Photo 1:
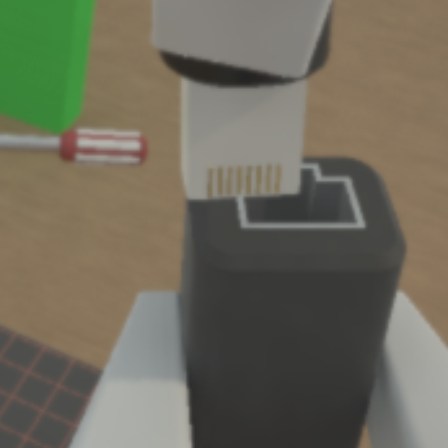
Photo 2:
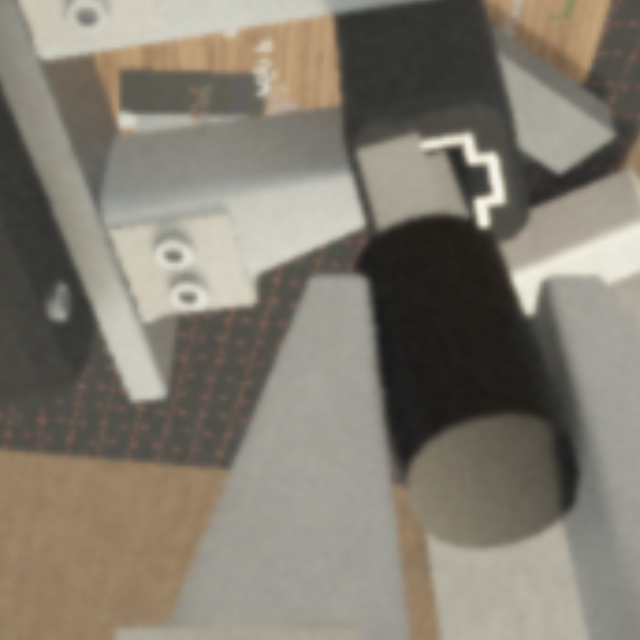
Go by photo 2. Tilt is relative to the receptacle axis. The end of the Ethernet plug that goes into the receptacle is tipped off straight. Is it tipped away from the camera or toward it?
away
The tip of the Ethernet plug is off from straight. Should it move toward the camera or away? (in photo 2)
toward
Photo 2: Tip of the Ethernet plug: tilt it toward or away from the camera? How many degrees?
Toward, 2.3°
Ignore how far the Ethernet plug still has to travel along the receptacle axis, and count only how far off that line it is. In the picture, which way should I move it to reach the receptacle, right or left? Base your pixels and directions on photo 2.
right
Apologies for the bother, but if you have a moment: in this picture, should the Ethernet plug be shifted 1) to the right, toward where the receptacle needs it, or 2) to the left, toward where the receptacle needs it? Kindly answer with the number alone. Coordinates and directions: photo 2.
1
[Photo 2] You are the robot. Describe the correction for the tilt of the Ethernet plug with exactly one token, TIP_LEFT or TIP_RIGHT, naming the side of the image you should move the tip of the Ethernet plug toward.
TIP_RIGHT
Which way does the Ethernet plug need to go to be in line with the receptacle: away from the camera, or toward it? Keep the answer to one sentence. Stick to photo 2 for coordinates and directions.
It needs to go away from the camera.
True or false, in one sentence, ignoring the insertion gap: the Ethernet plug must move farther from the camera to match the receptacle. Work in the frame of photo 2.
True, it must move farther from the camera.
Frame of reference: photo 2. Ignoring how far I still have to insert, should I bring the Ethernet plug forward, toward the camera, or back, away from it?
I should bring it back.
